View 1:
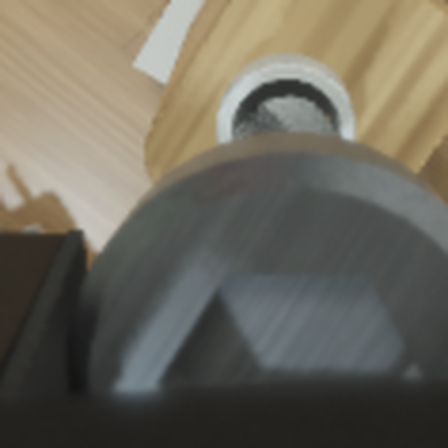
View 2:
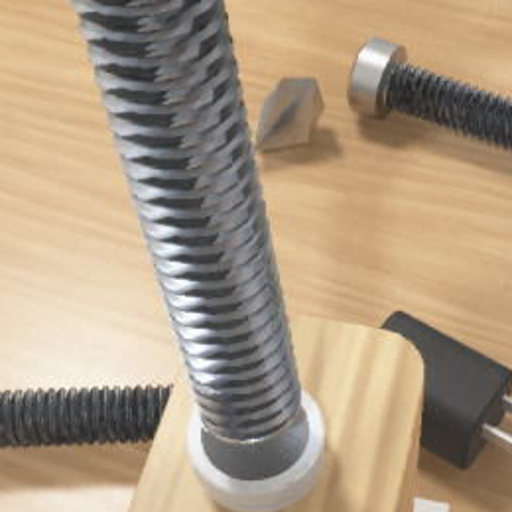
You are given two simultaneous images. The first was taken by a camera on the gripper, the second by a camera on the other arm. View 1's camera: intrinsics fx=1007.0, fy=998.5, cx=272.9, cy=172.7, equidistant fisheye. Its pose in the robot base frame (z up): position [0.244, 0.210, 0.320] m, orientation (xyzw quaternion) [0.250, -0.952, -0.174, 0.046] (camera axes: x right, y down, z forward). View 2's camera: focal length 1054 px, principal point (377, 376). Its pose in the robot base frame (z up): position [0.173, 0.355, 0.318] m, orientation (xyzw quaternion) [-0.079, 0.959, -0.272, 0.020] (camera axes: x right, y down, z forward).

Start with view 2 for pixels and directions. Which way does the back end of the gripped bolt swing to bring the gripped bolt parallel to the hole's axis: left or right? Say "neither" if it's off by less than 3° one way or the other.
neither
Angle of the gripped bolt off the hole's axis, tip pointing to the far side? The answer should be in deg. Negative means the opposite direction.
-12
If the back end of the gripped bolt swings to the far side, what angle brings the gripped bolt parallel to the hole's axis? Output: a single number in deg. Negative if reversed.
-12
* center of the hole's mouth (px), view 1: (286, 131)
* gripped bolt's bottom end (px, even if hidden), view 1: (287, 148)
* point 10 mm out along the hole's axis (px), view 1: (287, 148)
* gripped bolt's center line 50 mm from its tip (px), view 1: (288, 198)
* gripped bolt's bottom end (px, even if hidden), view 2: (251, 406)
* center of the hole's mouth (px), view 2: (255, 431)
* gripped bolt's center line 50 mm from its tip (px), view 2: (197, 191)
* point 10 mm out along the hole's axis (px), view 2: (250, 406)
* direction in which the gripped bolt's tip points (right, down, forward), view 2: [0.08, 0.67, 0.74]
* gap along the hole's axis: 9.9 mm
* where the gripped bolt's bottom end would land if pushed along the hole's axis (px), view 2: (255, 431)
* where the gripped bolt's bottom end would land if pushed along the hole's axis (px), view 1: (287, 131)
